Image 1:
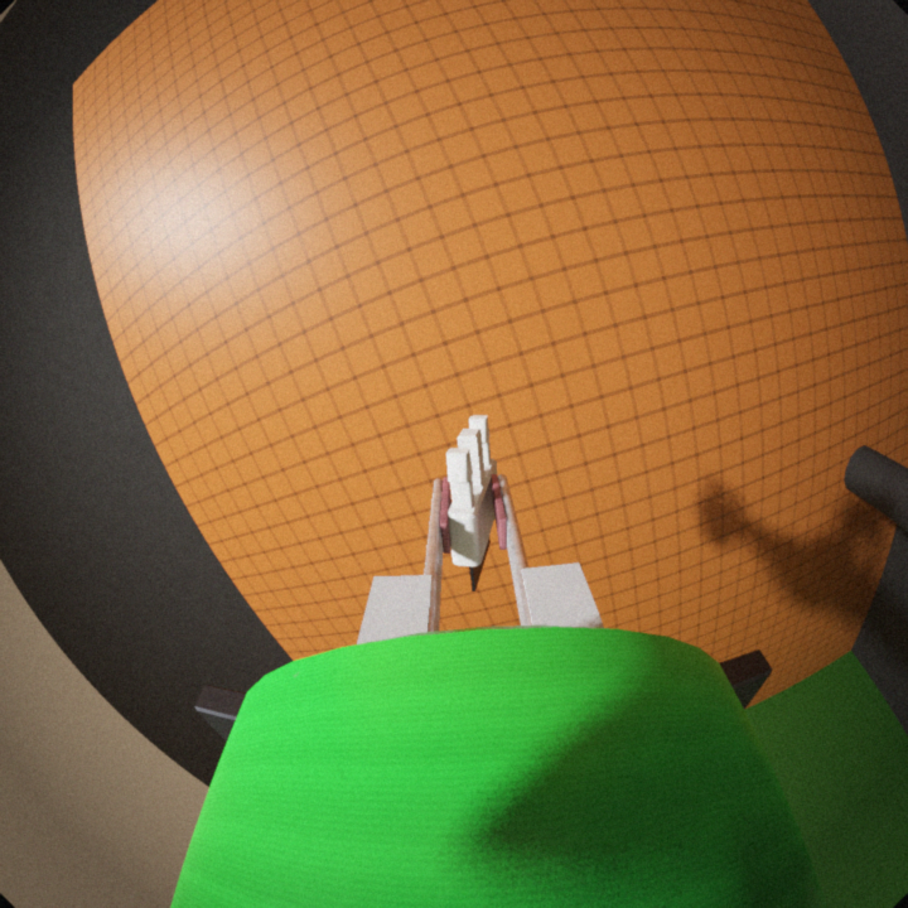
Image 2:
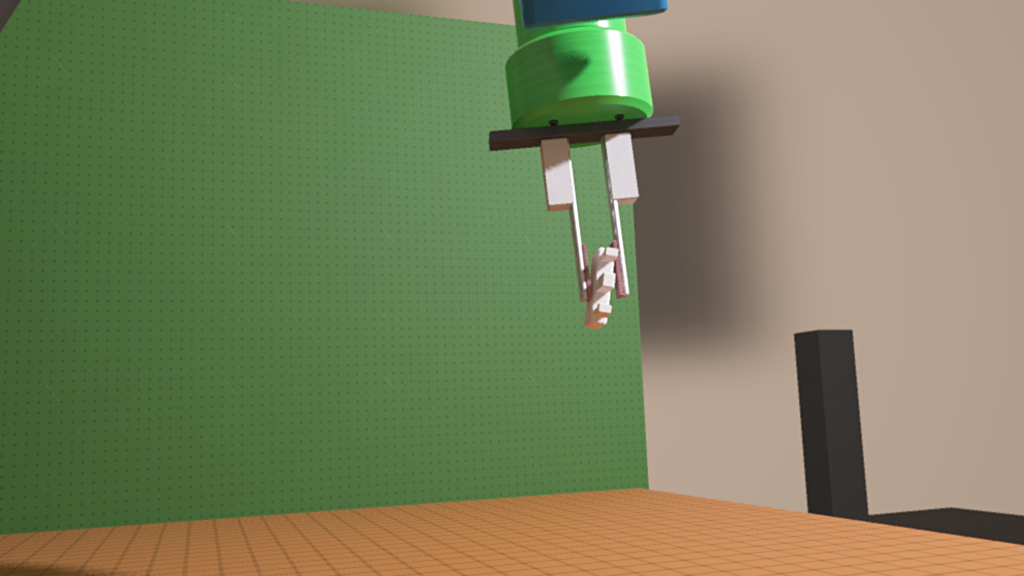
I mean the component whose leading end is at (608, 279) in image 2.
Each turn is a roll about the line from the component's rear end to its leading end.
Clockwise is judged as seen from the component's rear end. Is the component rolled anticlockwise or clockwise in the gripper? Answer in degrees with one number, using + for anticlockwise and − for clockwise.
14
